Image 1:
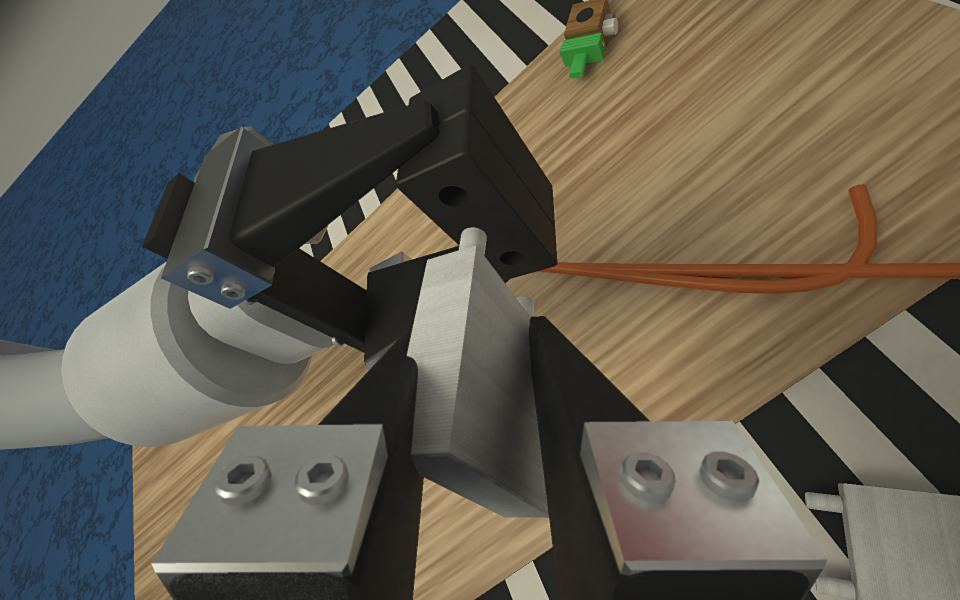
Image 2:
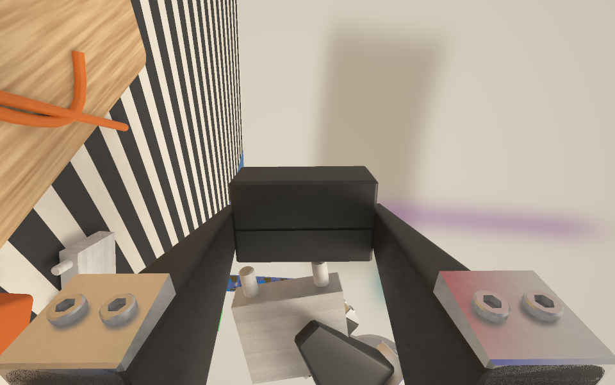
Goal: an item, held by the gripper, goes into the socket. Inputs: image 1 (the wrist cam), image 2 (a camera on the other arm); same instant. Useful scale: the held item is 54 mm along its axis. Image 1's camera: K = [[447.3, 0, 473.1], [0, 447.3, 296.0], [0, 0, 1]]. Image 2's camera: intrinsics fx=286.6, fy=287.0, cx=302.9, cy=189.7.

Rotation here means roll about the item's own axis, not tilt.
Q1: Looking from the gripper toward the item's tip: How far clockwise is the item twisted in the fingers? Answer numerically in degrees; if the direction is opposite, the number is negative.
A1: -28
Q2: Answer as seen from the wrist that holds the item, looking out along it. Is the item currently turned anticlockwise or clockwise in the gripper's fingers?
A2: Anticlockwise
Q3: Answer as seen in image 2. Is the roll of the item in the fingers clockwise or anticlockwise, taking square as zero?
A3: Clockwise
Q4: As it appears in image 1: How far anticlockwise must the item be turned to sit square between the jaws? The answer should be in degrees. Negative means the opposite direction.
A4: -28
